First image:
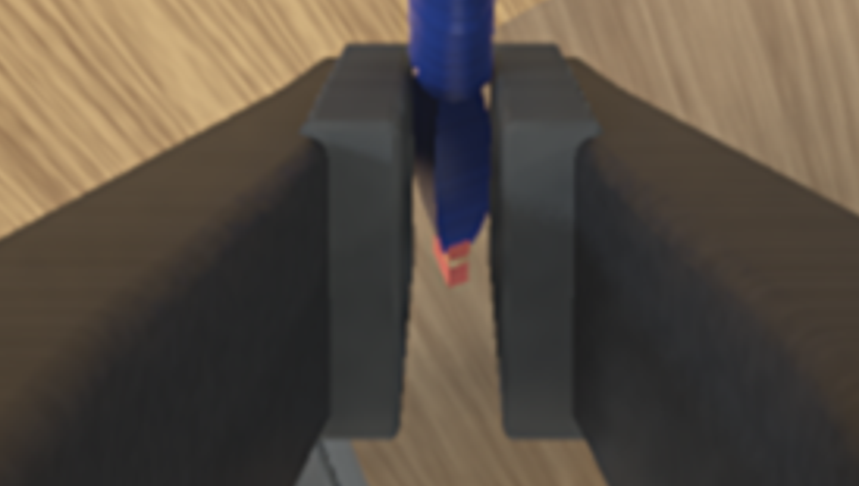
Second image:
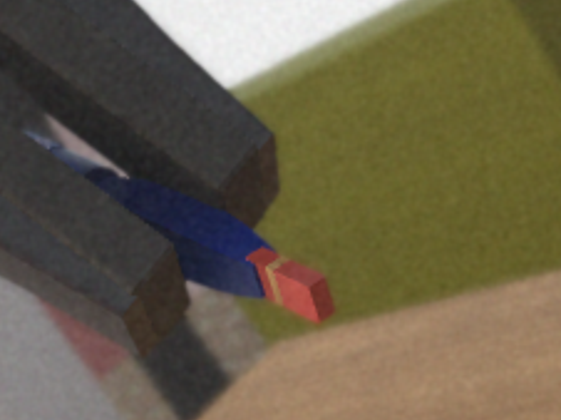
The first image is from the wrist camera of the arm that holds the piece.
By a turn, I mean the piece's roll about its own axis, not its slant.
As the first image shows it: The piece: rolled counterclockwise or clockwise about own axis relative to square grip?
counterclockwise

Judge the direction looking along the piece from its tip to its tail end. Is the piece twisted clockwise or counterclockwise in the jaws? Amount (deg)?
clockwise, 21°

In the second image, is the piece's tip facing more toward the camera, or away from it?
toward

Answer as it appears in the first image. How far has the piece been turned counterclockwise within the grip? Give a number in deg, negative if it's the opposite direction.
21

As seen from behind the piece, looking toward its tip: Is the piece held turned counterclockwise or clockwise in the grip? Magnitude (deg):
counterclockwise, 21°
